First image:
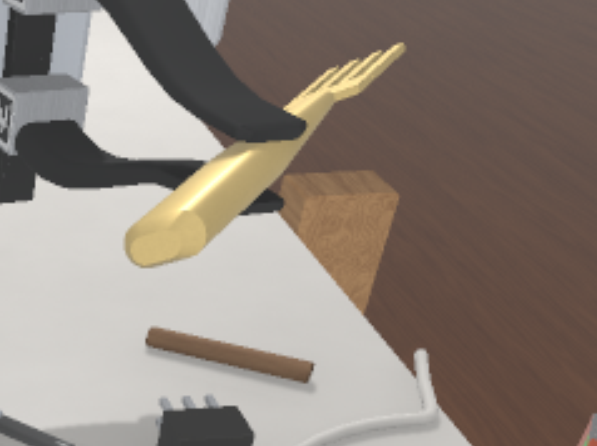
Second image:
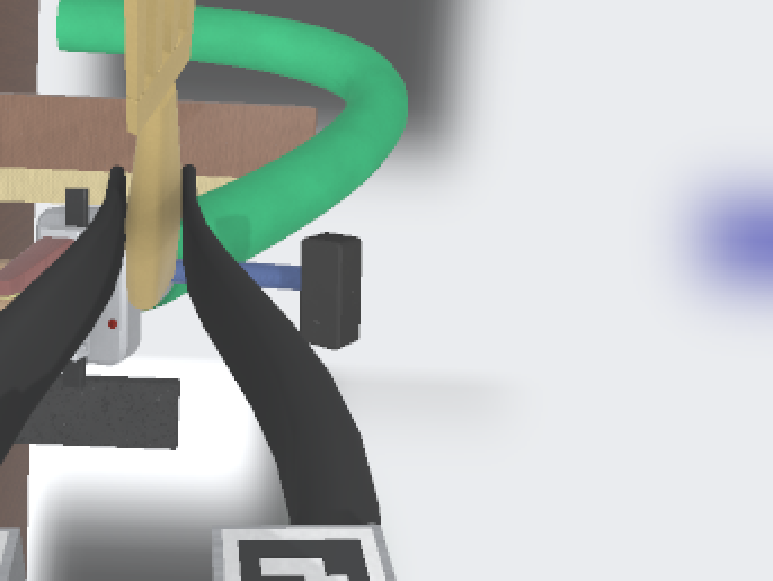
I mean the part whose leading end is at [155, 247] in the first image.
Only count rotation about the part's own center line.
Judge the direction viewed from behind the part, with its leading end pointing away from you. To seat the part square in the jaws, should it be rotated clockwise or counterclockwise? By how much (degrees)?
29° counterclockwise
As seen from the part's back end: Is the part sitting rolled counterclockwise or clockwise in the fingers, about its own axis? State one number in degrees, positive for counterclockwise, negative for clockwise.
-29
